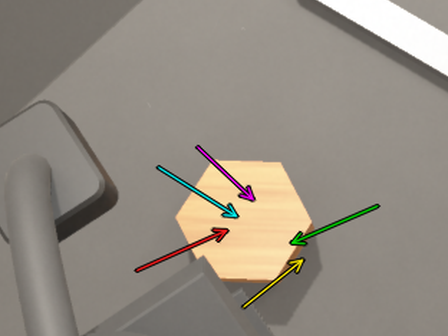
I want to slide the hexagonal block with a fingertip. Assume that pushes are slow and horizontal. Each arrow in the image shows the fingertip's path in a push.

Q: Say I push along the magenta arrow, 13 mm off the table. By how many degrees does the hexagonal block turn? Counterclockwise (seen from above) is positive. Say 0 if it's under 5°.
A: -22
